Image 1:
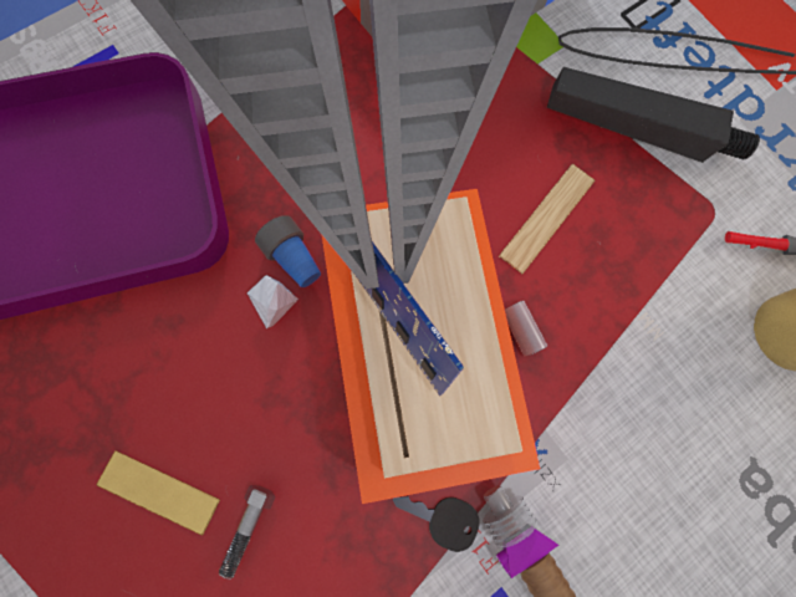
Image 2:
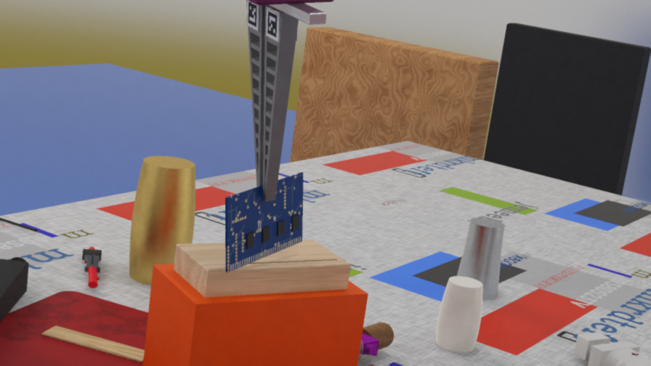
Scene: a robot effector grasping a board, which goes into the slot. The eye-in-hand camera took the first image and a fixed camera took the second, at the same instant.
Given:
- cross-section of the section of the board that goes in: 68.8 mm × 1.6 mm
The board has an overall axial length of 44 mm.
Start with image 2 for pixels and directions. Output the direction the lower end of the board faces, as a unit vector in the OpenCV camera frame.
[-0.02, 0.96, 0.29]
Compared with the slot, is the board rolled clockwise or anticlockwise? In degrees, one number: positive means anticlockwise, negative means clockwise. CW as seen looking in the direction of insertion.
24.1
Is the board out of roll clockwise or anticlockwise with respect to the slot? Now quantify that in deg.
anticlockwise, 24.1°
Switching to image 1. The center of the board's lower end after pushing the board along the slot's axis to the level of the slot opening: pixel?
[383, 315]
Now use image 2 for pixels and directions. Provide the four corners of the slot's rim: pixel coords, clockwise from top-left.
[235, 263], [334, 259], [336, 260], [237, 264]
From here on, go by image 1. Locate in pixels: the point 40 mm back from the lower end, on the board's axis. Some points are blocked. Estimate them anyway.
[384, 268]
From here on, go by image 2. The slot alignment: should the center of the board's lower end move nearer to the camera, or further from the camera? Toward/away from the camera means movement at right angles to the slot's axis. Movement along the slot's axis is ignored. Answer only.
further
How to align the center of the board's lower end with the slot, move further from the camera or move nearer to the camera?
further
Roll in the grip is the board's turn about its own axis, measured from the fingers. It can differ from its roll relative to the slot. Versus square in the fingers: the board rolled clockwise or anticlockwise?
anticlockwise
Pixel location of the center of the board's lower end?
[265, 256]
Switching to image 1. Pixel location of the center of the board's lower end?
[383, 313]
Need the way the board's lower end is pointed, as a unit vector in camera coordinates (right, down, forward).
[-0.03, 0.33, 0.94]
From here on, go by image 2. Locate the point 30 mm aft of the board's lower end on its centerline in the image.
[265, 208]
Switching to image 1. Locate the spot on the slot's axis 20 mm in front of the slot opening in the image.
[391, 350]
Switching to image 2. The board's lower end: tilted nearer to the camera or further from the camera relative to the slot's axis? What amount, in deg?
further, 3.0°
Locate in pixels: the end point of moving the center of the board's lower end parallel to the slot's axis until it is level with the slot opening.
[264, 262]
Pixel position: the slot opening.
[287, 261]
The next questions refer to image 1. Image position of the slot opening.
[389, 356]
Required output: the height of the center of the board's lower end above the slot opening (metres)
0.004 m
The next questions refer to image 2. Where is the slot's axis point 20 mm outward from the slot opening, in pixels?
[291, 230]
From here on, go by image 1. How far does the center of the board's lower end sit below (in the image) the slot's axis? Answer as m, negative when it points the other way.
-0.015
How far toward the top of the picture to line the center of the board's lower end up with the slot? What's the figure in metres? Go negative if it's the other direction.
-0.015
